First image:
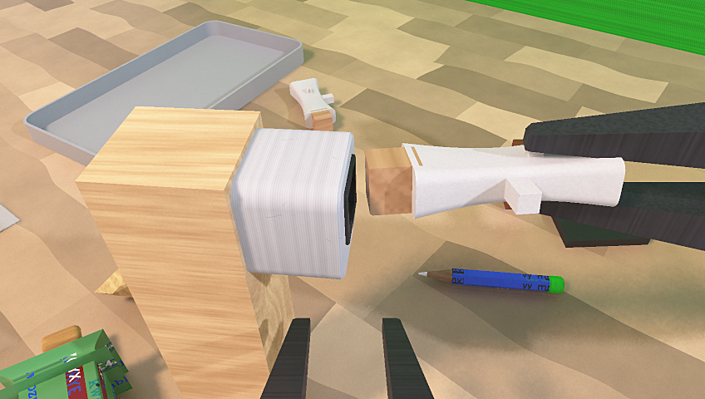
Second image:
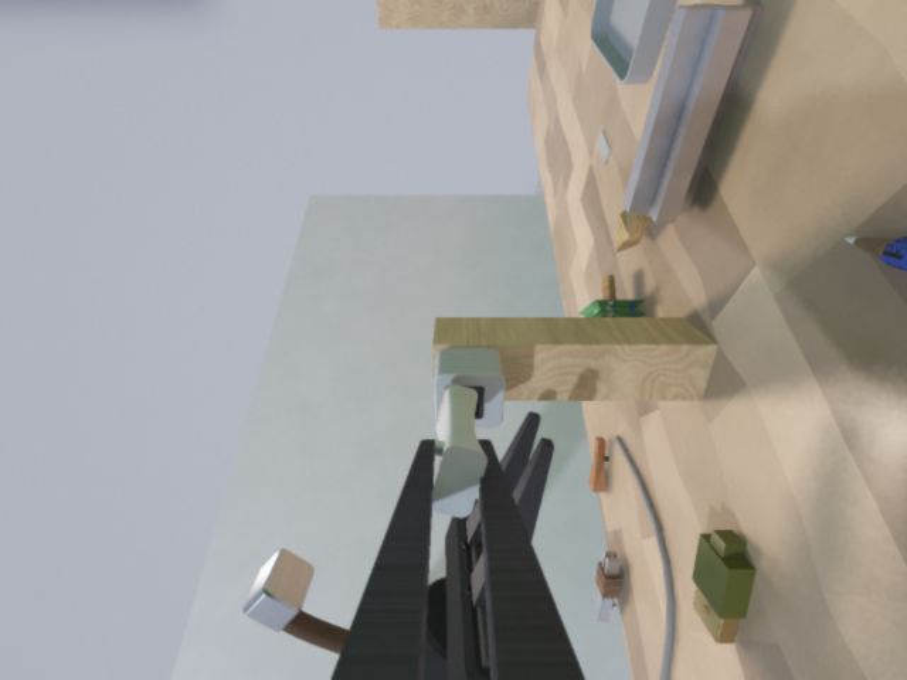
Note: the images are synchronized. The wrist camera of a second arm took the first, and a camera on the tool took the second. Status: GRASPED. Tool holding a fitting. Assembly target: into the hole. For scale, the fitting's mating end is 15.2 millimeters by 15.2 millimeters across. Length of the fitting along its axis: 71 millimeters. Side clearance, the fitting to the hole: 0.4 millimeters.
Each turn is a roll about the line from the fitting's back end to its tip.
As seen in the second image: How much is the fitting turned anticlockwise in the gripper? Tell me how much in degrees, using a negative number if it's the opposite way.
-15
